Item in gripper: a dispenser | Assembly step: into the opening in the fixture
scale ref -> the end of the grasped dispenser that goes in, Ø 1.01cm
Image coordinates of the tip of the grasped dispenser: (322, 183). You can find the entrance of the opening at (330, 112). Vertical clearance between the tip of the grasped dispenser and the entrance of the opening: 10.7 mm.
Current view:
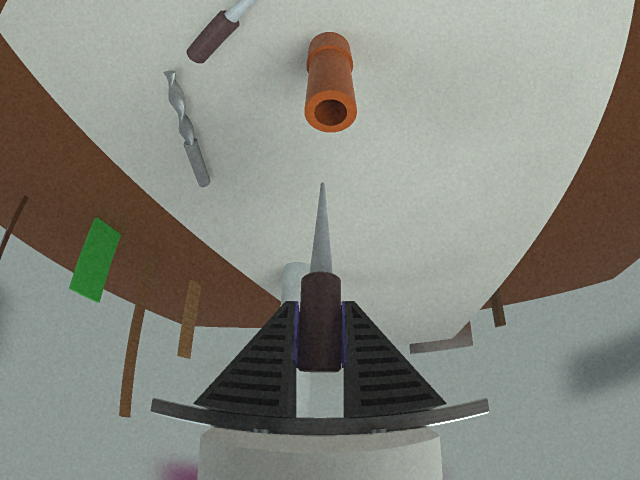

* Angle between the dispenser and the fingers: 9.8 degrees
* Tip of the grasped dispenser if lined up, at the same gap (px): (330, 127)
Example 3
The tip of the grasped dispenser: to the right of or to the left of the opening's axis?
Left
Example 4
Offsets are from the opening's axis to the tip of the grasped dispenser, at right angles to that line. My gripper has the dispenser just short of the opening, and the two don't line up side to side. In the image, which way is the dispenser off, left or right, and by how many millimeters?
Left, 3.6 mm
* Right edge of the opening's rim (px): (347, 113)
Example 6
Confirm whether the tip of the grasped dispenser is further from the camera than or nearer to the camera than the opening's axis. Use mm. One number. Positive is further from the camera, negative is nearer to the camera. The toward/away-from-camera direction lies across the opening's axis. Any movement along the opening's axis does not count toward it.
36.0
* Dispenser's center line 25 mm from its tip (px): (322, 224)
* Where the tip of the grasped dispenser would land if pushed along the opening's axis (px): (323, 168)
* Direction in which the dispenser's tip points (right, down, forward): [0.02, -0.87, 0.50]
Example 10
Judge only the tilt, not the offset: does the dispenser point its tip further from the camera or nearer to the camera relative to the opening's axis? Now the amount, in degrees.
0.0 degrees
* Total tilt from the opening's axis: 0.0 degrees
